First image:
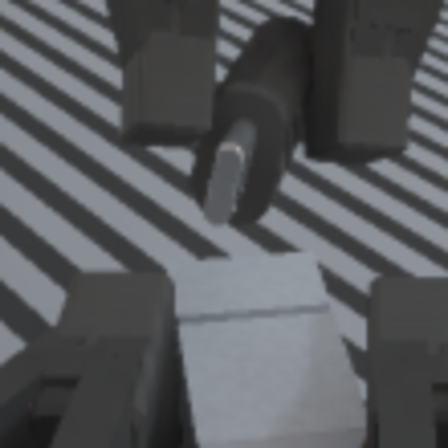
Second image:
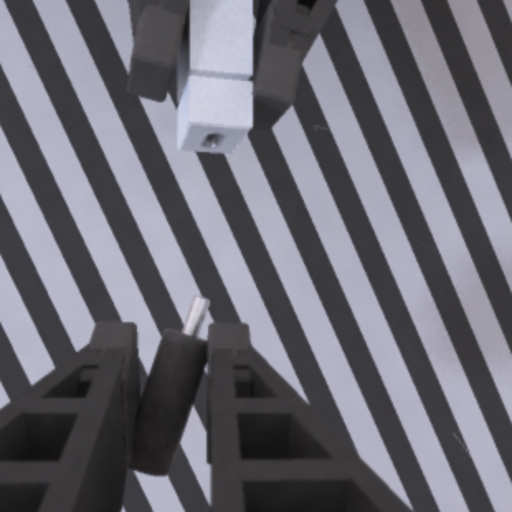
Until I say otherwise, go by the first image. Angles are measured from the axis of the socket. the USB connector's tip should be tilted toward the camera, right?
no
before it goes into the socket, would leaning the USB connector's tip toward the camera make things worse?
yes
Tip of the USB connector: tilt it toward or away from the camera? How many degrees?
Away, 7.0°
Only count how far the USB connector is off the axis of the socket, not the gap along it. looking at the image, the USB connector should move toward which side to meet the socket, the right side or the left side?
the left side
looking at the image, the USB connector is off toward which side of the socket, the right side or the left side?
the right side
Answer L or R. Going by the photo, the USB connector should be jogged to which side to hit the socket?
L
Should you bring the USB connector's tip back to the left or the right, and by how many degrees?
The right, 16.9°
